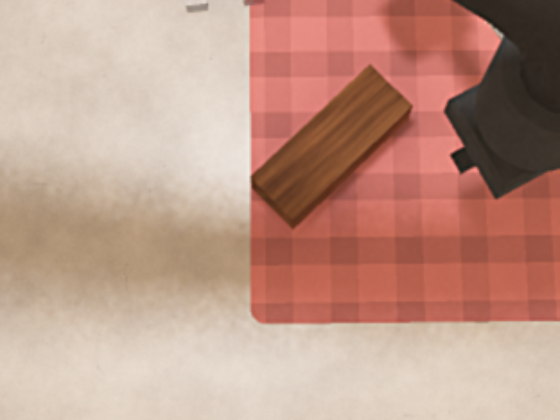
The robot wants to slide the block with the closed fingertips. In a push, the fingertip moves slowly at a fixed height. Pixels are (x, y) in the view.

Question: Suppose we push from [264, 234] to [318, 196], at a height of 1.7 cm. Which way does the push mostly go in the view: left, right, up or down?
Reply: right

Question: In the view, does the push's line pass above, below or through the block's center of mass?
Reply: Below it

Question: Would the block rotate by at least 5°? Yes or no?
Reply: Yes
